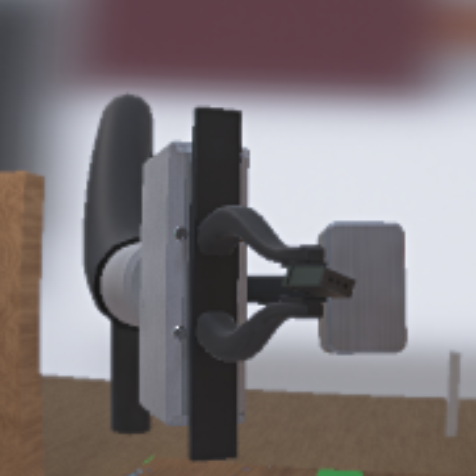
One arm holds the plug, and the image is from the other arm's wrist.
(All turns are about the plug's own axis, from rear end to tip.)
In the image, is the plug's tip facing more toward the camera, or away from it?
Toward
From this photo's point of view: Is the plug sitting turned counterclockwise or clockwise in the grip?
Clockwise
